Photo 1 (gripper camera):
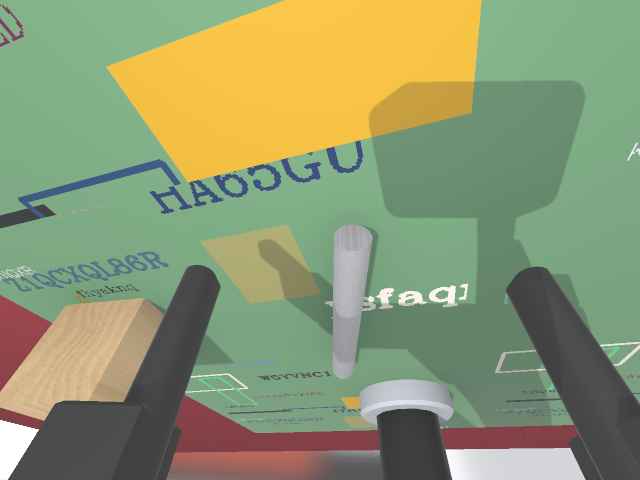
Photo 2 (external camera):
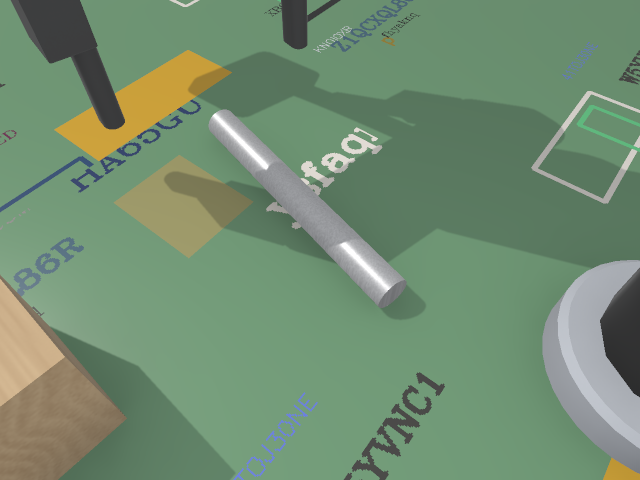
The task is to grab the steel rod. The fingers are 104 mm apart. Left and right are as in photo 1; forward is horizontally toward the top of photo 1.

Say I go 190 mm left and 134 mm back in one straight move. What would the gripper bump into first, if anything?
The cube
